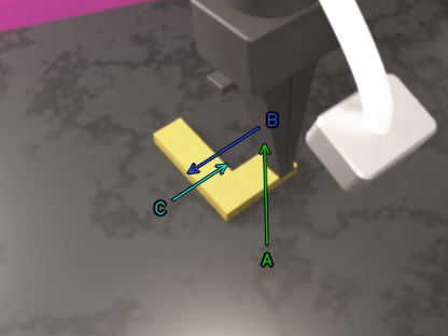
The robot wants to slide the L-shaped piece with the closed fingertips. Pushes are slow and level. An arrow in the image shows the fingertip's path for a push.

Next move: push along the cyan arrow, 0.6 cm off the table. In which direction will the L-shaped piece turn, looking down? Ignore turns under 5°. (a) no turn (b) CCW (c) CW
a
